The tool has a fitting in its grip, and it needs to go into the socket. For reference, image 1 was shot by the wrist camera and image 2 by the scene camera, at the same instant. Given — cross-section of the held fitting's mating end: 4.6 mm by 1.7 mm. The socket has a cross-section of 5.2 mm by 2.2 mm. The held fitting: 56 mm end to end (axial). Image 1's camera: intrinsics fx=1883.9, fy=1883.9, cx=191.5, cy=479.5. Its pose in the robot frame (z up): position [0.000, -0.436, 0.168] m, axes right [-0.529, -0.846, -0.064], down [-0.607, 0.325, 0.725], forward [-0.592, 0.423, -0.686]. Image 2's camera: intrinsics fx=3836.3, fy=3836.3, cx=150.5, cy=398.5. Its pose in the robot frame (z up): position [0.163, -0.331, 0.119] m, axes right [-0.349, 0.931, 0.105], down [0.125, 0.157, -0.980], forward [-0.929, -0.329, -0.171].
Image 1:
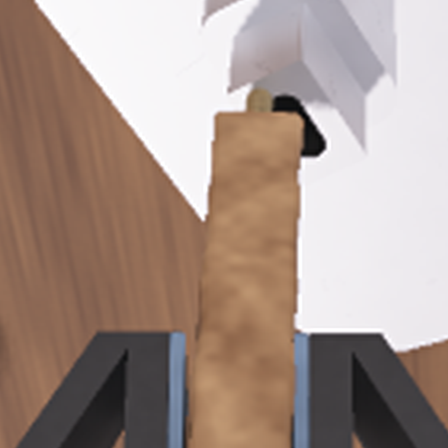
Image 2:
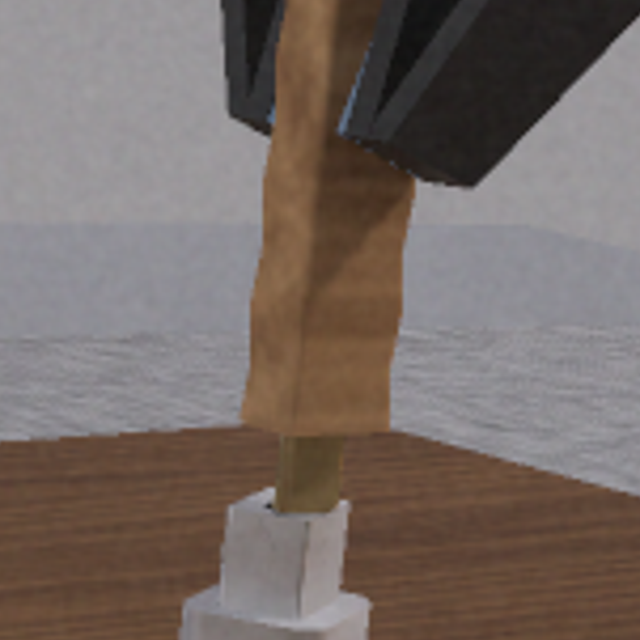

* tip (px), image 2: (305, 509)
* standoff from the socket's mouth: 0.2 mm
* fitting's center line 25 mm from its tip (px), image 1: (242, 400)

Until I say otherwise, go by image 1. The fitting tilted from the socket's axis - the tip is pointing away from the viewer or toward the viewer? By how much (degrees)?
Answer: 0°

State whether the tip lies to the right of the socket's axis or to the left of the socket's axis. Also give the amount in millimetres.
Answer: left, 2.4 mm

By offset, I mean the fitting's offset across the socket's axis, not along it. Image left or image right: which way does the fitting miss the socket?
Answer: Image left
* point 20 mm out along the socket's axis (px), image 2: (326, 183)
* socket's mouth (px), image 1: (297, 127)
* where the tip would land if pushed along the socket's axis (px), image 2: (305, 513)
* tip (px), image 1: (258, 118)
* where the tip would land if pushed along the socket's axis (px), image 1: (258, 116)

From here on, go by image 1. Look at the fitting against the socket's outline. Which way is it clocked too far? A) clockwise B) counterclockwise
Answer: A

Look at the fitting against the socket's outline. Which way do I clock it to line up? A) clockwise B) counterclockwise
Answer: B

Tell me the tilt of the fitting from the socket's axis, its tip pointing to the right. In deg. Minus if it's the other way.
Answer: 0

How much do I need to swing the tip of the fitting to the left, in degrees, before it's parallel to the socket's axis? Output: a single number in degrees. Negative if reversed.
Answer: 0
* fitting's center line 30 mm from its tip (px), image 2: (356, 19)
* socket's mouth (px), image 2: (289, 504)

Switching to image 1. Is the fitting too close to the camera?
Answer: Yes.

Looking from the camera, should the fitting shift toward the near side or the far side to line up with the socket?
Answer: Far side

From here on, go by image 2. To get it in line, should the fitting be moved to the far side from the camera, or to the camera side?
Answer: To the far side from the camera, 2.3 mm.

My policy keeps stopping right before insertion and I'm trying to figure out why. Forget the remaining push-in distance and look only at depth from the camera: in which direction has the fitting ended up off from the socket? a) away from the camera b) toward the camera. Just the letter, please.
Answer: b
